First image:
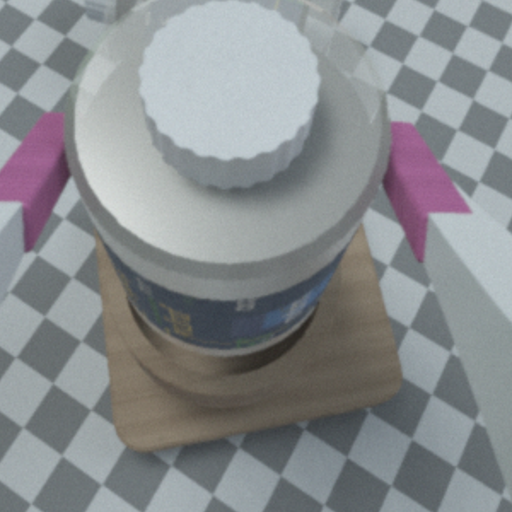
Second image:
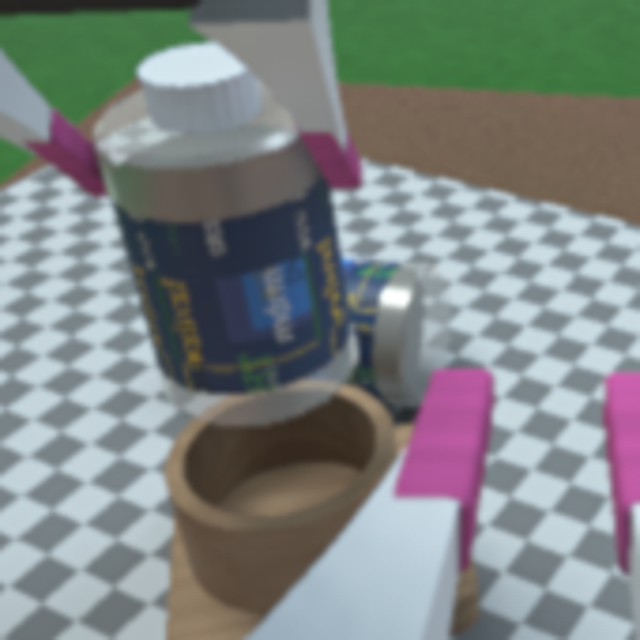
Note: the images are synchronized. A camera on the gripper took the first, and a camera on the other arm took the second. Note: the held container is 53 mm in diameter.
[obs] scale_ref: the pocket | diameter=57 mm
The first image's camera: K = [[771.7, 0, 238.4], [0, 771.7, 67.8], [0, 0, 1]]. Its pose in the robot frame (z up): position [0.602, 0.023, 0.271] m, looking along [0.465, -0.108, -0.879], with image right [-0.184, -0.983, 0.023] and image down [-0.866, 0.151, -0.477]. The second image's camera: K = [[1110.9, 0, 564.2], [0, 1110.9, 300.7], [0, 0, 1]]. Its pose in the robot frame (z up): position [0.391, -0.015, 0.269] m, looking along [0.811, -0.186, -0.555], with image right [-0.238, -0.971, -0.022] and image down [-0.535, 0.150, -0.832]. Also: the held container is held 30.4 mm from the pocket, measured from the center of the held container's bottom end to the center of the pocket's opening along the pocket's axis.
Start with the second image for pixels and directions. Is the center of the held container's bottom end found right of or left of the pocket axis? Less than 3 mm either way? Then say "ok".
ok
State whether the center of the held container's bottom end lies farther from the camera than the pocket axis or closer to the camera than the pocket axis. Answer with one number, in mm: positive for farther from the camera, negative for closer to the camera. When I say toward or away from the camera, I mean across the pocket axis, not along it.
-2
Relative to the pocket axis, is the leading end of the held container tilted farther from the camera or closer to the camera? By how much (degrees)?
0°
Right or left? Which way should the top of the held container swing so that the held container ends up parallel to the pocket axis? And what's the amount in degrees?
0°
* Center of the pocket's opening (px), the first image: [224, 269]
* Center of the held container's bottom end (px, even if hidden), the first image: [224, 245]
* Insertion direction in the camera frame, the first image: [-0.02, 0.48, 0.88]
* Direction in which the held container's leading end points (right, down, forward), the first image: [-0.02, 0.48, 0.88]
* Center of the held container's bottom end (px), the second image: [262, 369]
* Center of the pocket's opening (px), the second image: [281, 447]
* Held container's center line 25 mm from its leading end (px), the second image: [246, 295]
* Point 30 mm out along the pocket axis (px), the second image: [263, 367]
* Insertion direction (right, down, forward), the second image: [0.02, 0.83, 0.55]
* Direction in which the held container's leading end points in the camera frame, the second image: [0.02, 0.83, 0.56]
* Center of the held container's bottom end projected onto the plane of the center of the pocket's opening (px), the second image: [280, 451]
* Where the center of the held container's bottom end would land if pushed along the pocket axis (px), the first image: [224, 274]
